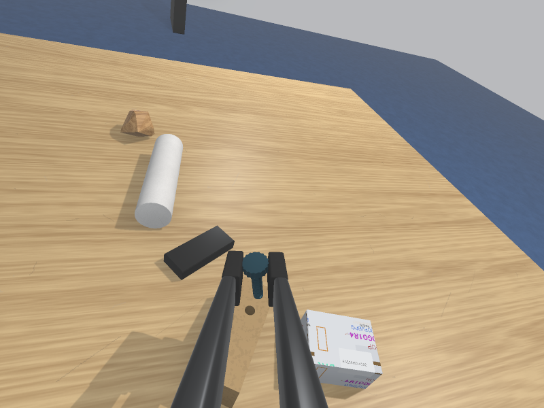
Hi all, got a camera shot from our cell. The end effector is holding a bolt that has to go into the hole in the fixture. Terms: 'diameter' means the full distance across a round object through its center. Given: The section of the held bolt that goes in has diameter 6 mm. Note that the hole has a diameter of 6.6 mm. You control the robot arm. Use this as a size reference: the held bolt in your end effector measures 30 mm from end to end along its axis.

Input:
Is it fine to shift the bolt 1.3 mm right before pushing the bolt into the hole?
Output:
Not yet. That move goes the wrong way. Tilt the bolt's rear end 15 degrees right and 6 degrees away from the camera, pivoting on its tip. Shift the bolt 1.3 mm left. Then guide it straight in.
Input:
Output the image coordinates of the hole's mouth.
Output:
[249, 310]
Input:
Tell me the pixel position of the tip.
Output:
[258, 295]
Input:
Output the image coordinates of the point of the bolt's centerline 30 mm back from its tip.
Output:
[255, 262]
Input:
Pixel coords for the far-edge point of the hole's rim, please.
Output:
[251, 306]
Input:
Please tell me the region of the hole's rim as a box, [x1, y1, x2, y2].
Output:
[244, 305, 255, 315]
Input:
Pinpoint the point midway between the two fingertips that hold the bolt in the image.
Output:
[255, 264]
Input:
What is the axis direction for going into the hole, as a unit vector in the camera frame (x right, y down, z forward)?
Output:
[-0.24, 0.74, 0.62]
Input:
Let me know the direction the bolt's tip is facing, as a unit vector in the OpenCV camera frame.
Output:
[0.03, 0.76, 0.65]
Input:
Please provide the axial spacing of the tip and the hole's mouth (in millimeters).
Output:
18.5 mm
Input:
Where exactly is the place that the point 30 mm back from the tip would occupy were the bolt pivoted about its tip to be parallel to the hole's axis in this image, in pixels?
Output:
[271, 263]
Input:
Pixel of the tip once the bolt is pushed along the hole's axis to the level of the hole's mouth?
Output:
[251, 311]
